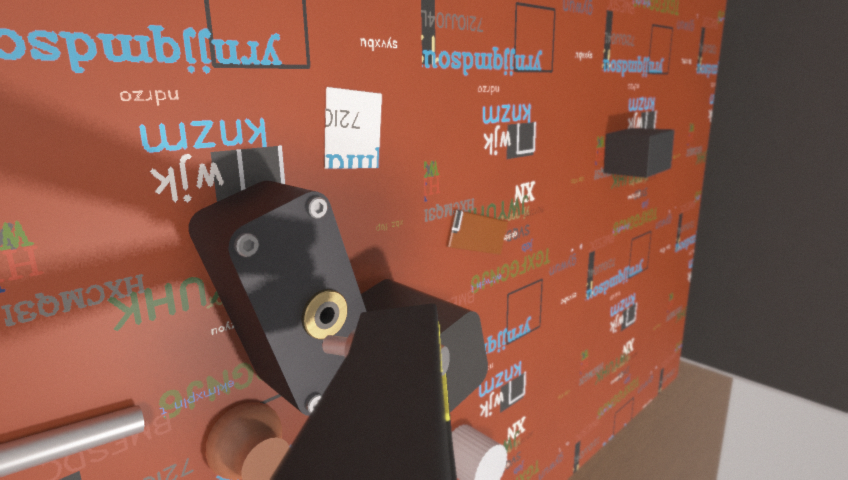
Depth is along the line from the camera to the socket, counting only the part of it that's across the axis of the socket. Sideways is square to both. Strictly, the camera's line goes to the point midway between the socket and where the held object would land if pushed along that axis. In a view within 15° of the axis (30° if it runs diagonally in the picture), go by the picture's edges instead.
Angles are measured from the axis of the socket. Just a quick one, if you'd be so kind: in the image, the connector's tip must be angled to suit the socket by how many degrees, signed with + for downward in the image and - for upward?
-17.2°
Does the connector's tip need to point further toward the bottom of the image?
No
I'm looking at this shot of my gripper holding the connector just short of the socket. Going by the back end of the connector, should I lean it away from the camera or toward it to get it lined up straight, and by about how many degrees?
Toward the camera, 12.1°
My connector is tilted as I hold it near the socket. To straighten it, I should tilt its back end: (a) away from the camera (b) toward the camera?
b
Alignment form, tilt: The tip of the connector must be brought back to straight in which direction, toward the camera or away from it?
The tip must be brought back 12.1° away from the camera.
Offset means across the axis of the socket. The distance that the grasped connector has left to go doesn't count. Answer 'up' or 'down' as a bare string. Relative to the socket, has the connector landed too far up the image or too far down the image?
down
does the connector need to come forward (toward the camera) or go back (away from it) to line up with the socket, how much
back, 6.8 mm
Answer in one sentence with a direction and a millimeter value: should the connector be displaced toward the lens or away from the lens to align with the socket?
It should be displaced 6.8 mm away from the lens.
